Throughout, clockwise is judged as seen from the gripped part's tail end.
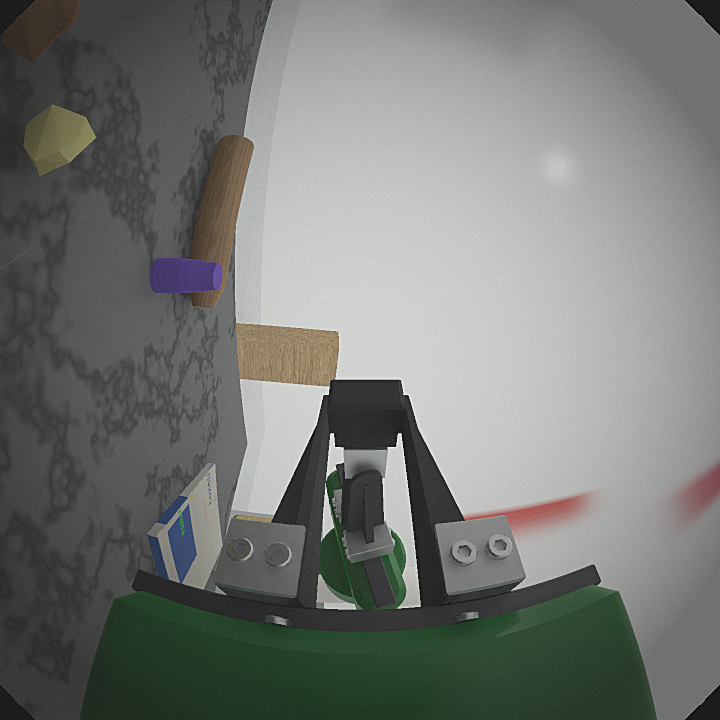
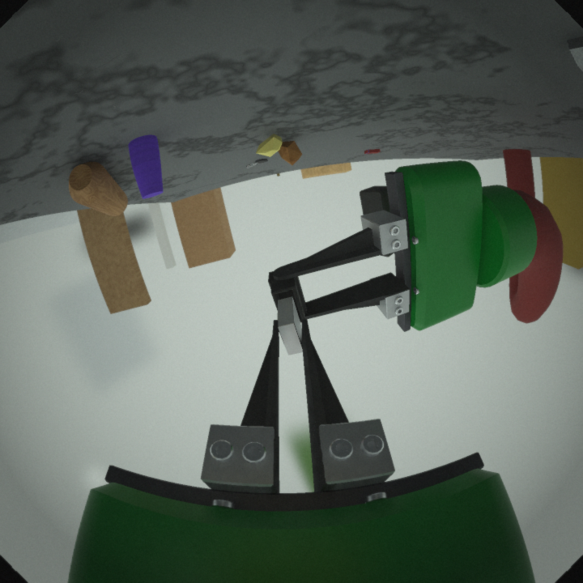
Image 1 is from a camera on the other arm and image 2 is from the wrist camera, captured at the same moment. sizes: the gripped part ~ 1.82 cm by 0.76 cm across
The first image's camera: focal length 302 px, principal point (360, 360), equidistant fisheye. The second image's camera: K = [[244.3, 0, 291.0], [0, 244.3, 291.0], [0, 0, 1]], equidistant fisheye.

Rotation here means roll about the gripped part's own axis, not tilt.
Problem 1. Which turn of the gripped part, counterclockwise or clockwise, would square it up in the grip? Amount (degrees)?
15 degrees clockwise
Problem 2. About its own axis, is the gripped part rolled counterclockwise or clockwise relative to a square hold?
counterclockwise
